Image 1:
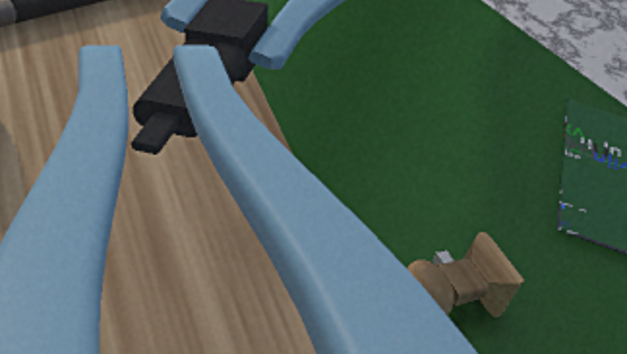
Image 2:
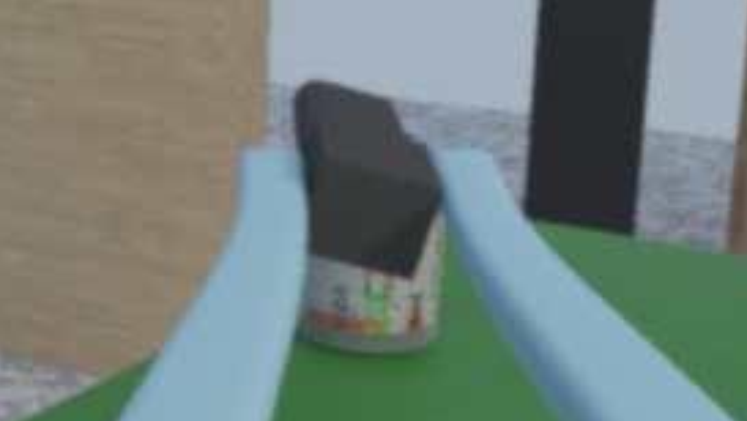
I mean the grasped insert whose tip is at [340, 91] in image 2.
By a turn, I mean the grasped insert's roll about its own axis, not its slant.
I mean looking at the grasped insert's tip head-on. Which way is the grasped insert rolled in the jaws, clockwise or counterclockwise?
Counterclockwise

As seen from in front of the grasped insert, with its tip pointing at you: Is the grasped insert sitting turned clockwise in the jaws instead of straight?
No

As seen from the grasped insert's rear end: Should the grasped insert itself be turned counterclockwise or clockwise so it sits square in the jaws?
Counterclockwise

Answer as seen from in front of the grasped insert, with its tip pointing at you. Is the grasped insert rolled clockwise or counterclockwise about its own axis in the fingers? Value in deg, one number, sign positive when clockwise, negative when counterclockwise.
-16
